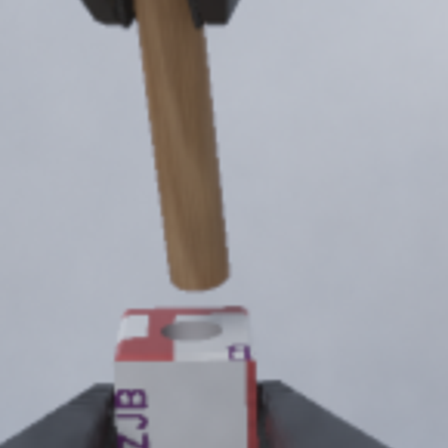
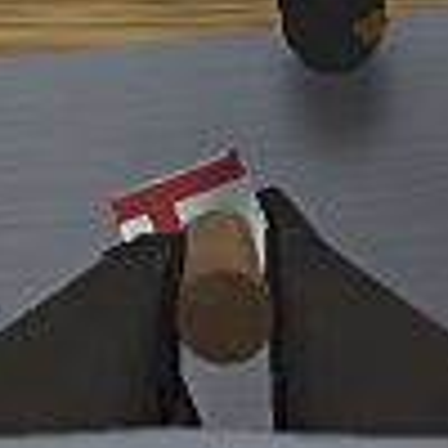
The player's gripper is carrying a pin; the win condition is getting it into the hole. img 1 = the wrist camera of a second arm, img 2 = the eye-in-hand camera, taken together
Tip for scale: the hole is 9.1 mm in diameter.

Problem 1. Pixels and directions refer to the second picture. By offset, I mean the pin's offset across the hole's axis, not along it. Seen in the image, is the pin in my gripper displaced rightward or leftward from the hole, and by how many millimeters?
Rightward, 2 mm
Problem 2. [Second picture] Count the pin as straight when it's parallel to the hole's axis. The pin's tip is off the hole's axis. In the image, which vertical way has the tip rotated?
Up
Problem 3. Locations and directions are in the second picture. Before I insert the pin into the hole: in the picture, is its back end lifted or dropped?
Dropped
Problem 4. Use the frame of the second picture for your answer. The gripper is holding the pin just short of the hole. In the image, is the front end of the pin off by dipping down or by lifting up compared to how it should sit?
up
